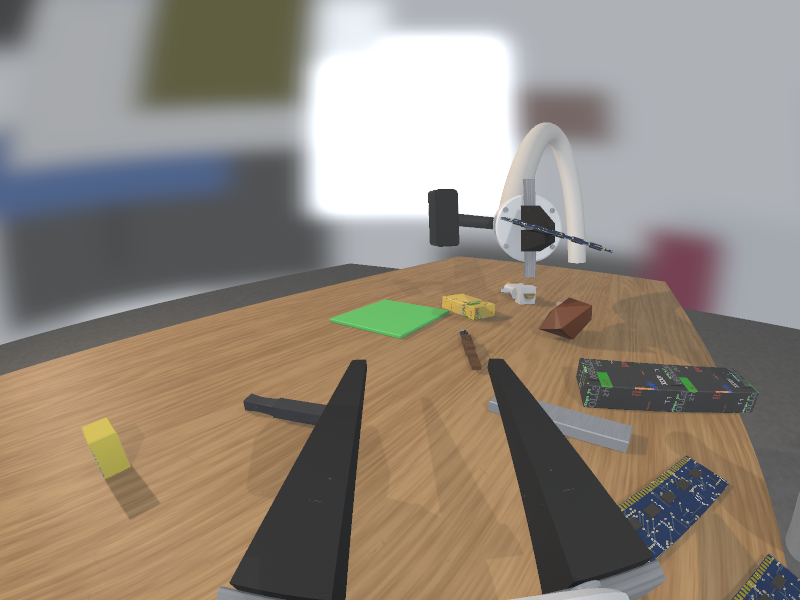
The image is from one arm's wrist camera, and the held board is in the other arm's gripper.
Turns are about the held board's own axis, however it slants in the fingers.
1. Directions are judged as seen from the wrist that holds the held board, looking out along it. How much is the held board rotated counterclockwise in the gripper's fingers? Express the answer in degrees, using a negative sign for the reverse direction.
15

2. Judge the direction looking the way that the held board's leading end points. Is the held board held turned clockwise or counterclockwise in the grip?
Counterclockwise

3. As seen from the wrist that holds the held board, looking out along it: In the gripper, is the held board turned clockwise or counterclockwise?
Counterclockwise
